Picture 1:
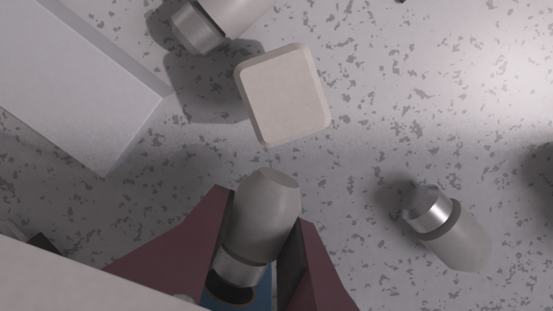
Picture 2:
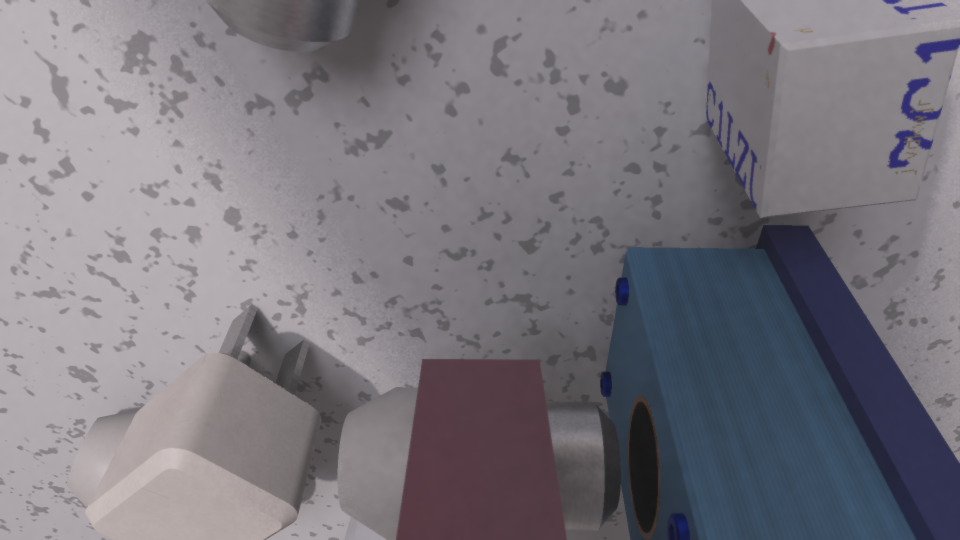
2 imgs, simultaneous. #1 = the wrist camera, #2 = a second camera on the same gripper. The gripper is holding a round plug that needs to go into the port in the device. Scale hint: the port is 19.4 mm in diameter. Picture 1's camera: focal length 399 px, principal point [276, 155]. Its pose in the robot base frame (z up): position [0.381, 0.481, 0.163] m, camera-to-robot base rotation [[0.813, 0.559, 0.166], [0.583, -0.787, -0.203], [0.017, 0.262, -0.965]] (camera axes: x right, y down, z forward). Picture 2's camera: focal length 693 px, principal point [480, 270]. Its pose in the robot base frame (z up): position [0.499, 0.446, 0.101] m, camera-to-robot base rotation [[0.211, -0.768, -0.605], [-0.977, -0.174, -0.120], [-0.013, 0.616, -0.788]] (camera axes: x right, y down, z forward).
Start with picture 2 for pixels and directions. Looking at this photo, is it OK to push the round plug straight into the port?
Yes. It's lined up and straight, so push it straight in.
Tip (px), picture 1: [233, 275]
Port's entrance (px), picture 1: [228, 285]
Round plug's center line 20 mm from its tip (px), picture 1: [255, 228]
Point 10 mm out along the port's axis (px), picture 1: [239, 263]
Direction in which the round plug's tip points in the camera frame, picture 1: [-0.40, 0.88, 0.23]
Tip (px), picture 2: [612, 465]
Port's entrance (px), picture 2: [642, 465]
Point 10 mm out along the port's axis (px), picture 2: [577, 464]
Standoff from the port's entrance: 4.6 mm
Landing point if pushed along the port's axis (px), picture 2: [642, 465]
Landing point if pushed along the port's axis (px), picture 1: [228, 285]
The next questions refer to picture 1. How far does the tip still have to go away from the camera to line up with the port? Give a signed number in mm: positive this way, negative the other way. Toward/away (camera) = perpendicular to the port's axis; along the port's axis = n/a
0.0
